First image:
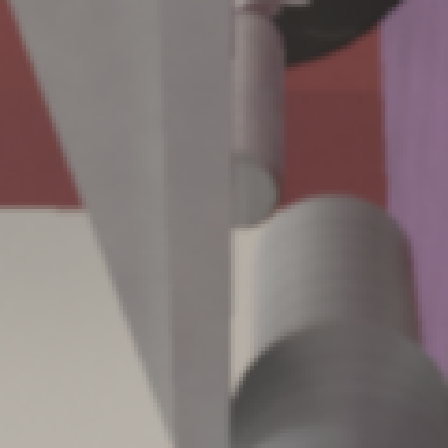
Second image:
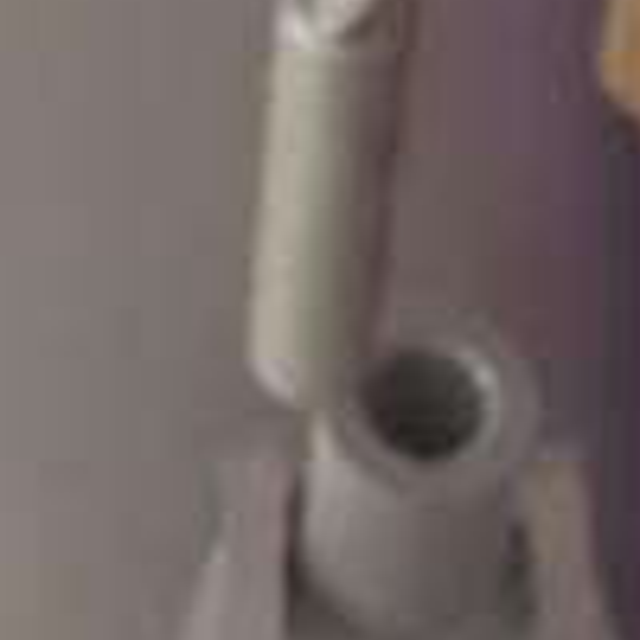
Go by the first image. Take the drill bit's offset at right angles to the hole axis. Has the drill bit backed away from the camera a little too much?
No
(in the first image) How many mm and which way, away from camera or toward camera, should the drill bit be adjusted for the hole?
2.4 mm away from the camera.
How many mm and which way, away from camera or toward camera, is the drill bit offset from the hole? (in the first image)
2.4 mm toward the camera.
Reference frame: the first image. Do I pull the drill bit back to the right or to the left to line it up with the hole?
right
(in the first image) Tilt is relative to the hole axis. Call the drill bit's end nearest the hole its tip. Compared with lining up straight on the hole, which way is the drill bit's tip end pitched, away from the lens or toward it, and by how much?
Toward the lens, 4°
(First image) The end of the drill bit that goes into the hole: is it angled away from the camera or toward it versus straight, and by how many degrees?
Toward the camera, 4°
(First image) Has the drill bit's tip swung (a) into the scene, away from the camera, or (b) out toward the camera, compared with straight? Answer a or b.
b
